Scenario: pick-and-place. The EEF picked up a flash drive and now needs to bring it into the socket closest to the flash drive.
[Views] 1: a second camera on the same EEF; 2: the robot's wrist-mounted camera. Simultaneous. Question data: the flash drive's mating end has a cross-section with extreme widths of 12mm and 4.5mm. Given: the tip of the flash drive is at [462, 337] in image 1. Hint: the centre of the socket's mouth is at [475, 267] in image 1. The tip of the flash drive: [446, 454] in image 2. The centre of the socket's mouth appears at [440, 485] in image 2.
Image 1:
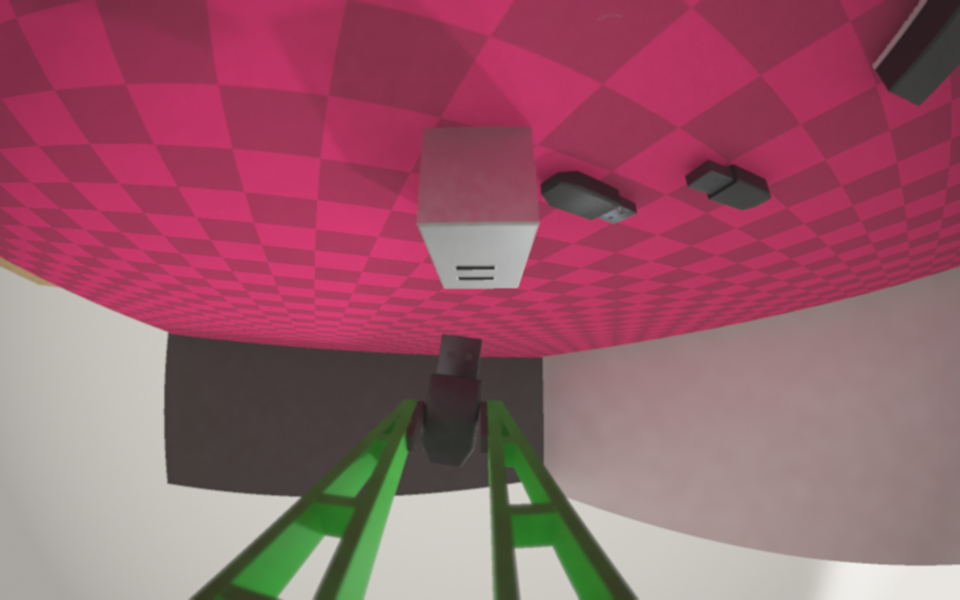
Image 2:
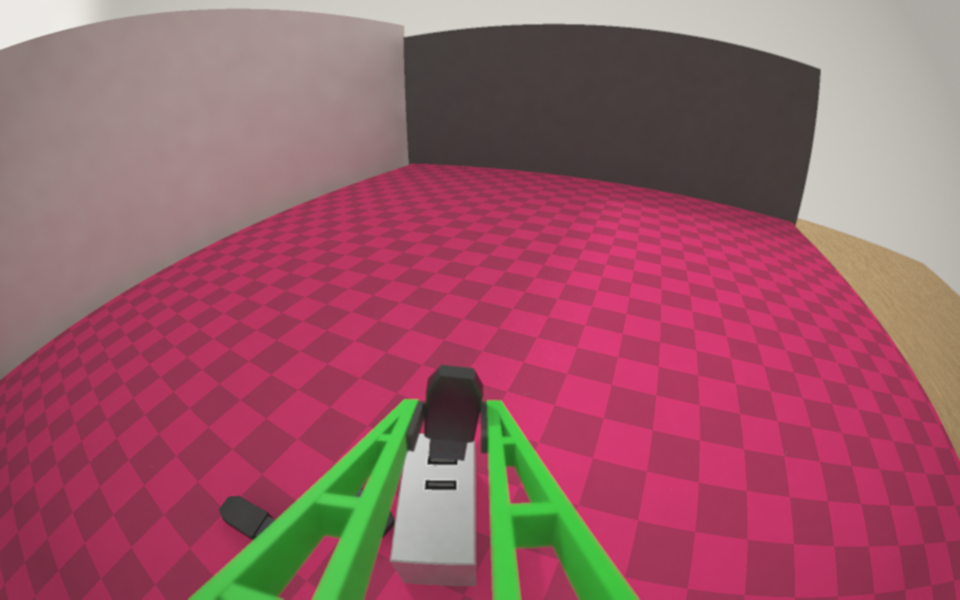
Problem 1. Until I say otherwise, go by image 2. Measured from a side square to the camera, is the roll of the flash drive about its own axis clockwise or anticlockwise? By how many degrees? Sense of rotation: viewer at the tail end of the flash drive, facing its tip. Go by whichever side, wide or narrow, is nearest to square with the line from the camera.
2° anticlockwise
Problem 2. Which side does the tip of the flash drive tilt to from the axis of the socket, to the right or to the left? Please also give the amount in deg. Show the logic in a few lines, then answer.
Tip at [446, 454]
30 mm back along its center line: [454, 392]
If it were straight, that would be at [439, 392]
The difference has a component of 14.5 px to the right
At about 3.58 px/mm, that's 14.5 / 3.58 = 4.1 mm
Its tail end leans asin(4.1 / 30) = 8° that way, so its tip points to the left
=> 8° left
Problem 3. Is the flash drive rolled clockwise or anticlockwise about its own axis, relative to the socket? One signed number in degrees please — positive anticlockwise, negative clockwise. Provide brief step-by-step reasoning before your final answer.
Across its tip, its midline runs from [428, 452] to [464, 456]
Matched to the socket, that would run from [428, 452] to [464, 455]
So it's rolled about 1° clockwise
=> -1
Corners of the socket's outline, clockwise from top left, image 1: [455, 265], [495, 265], [494, 269], [456, 270]
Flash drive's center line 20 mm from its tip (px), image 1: [453, 403]
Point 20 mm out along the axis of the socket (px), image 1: [475, 331]
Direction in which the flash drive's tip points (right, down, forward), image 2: [-0.13, 0.86, 0.50]
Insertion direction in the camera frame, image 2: [0.01, 0.86, 0.51]
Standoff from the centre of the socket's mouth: 21.7 mm
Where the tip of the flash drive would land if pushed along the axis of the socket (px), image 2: [450, 486]
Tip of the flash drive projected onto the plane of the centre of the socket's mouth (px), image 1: [462, 267]
